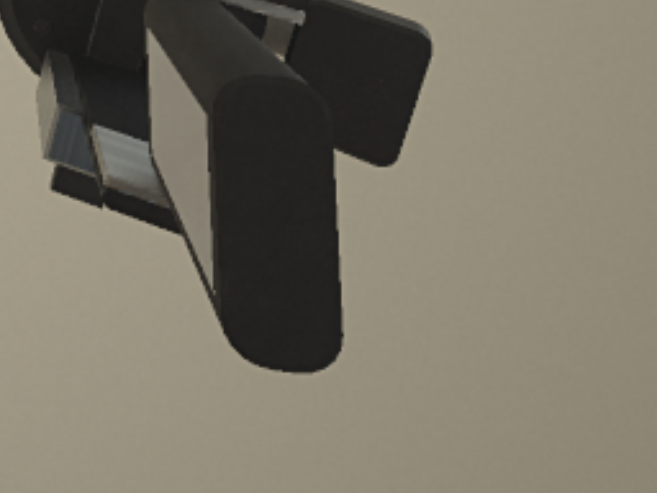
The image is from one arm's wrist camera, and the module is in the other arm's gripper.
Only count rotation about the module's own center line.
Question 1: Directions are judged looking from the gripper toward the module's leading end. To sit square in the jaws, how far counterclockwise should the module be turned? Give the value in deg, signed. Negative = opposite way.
+15

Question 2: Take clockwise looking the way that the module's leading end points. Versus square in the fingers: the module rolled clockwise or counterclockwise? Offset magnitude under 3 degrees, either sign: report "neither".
clockwise
